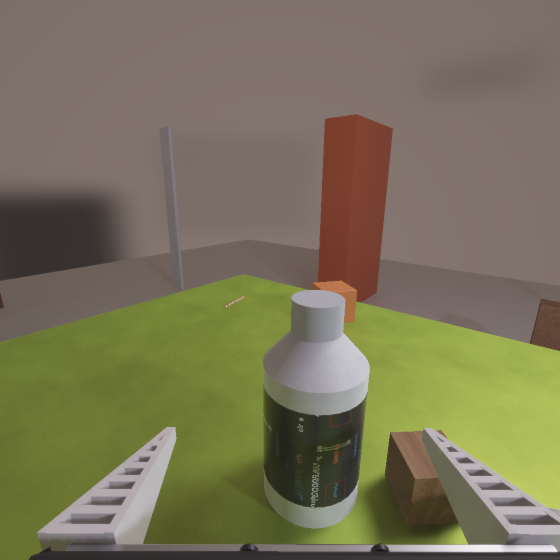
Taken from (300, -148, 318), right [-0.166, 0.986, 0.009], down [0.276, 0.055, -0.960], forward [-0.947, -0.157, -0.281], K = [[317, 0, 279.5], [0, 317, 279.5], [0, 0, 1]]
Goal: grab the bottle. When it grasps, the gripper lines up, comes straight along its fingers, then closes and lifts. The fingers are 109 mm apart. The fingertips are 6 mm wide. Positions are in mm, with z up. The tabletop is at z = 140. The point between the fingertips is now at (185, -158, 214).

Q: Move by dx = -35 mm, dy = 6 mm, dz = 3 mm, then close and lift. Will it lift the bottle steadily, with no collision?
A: Yes

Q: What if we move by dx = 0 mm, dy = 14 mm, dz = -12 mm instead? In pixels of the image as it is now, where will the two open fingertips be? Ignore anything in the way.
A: (208, 460) and (452, 461)

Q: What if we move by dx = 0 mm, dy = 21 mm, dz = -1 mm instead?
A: (220, 441) and (472, 442)

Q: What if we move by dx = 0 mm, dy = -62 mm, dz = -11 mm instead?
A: (57, 434) and (283, 435)

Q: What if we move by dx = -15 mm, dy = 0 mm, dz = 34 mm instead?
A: (185, 346) and (424, 348)
